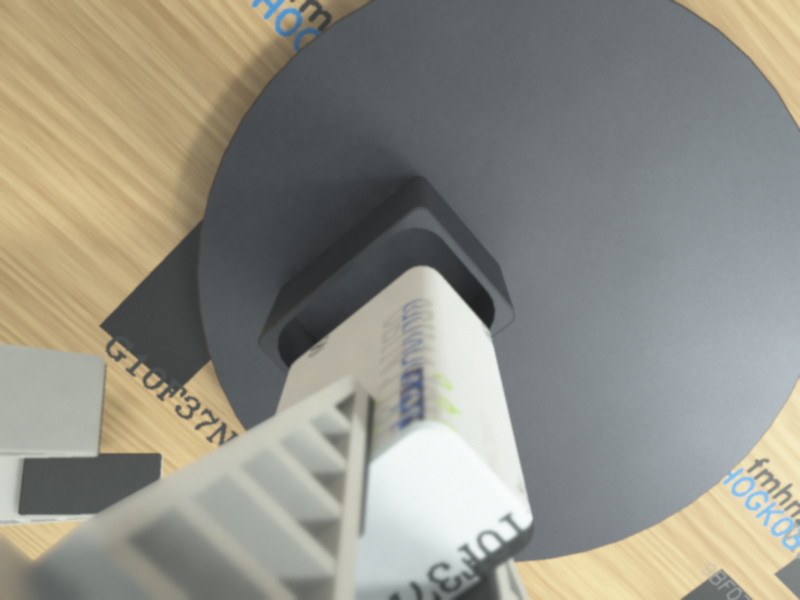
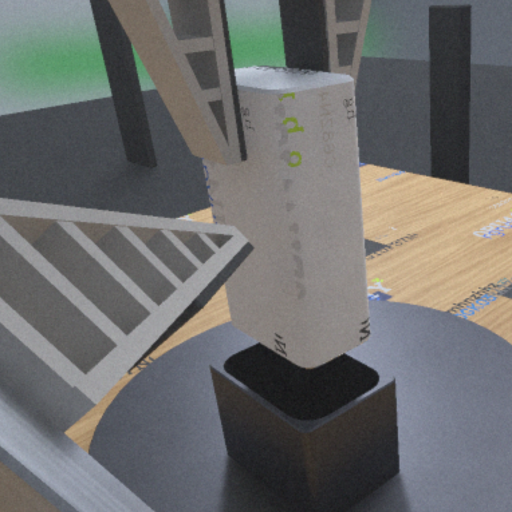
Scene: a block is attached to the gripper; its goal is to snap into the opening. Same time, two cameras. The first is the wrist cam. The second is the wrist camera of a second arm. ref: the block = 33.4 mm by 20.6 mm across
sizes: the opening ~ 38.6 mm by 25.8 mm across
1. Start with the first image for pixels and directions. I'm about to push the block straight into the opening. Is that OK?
Yes. It's lined up and straight, so slide it straight in.
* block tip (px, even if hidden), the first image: [389, 357]
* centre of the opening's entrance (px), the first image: [385, 329]
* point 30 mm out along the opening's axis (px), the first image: [380, 398]
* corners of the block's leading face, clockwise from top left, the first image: [285, 372], [424, 261], [494, 341], [357, 446]
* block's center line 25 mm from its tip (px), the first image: [385, 422]
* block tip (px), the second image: [299, 330]
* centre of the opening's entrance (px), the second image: [299, 370]
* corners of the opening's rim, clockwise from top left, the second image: [213, 363], [294, 326], [390, 378], [306, 428]
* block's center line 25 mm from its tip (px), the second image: [287, 234]
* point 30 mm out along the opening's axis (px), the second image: [285, 260]
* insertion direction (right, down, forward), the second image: [0.04, 0.89, 0.46]
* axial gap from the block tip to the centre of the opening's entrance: 10.9 mm
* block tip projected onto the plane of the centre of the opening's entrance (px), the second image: [304, 368]
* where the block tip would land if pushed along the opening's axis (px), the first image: [390, 335]
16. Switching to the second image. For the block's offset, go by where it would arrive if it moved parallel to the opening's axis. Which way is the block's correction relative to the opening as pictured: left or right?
Left
